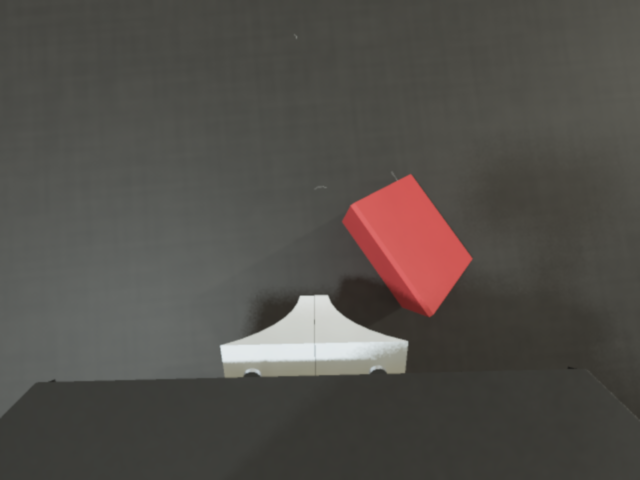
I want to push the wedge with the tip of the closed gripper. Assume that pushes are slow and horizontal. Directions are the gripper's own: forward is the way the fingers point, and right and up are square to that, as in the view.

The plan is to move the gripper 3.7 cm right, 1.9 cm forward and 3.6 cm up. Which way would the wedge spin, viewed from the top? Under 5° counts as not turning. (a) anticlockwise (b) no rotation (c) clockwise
c
